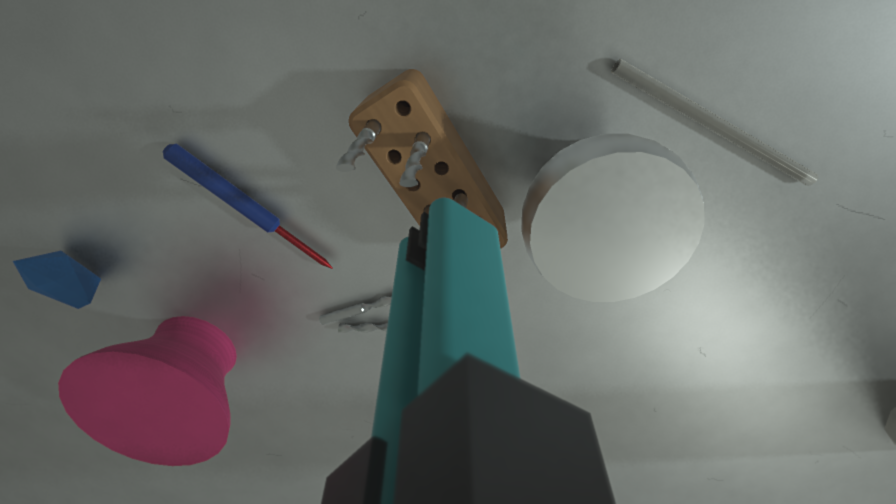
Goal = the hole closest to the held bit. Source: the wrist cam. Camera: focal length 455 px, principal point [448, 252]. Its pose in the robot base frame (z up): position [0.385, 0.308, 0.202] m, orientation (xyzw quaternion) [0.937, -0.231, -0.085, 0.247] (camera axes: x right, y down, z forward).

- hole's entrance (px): [459, 196]
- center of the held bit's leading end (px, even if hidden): [461, 199]
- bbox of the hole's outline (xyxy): [452, 189, 466, 202]
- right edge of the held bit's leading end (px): [466, 200]
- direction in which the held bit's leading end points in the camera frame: [0.10, -0.37, 0.92]
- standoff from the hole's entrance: 2 mm
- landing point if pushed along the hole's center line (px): [461, 197]
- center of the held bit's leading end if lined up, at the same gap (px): [458, 198]

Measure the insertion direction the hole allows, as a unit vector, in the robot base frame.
[0.00, 0.00, -1.00]

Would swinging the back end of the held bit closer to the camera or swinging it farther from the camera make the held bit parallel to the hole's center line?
farther

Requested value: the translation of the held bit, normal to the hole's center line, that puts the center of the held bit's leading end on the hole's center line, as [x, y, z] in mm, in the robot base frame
[-0.5, 1.1, 0.0]

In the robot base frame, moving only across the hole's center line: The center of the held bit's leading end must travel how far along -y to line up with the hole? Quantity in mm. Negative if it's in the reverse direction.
-1

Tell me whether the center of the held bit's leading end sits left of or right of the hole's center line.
right

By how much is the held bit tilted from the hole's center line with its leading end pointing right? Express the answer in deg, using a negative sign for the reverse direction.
4

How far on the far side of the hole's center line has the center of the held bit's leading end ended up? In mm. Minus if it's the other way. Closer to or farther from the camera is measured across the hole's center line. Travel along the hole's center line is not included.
1
